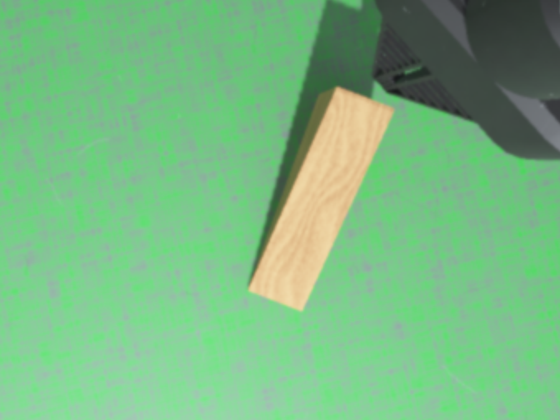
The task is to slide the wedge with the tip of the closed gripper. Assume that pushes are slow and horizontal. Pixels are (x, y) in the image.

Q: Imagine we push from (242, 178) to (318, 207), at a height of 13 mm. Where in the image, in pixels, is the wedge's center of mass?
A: (325, 173)

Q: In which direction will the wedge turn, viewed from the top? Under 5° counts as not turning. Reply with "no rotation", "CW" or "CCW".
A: CCW
